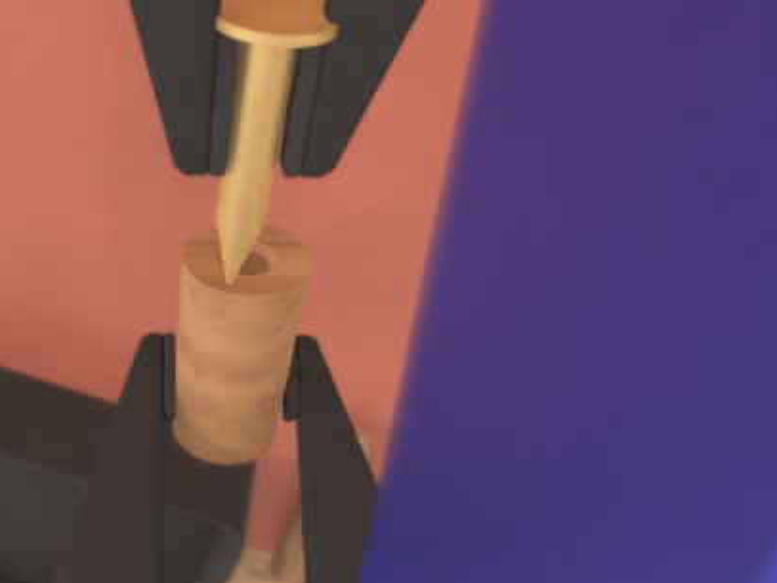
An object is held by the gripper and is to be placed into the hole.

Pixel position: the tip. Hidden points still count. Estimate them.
(229, 282)
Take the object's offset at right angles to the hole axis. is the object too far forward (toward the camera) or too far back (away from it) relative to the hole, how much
too far forward, 9 mm
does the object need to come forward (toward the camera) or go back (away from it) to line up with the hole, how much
back, 9 mm
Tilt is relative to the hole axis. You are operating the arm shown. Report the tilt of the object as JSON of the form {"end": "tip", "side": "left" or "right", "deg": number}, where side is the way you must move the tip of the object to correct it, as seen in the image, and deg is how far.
{"end": "tip", "side": "right", "deg": 2}
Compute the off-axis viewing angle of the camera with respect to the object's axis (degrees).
56
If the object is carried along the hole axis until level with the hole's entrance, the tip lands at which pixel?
(228, 294)
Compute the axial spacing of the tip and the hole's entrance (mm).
2
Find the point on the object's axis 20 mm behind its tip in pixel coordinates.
(255, 130)
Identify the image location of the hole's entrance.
(246, 256)
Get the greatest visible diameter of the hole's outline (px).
46
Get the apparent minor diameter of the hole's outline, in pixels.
26
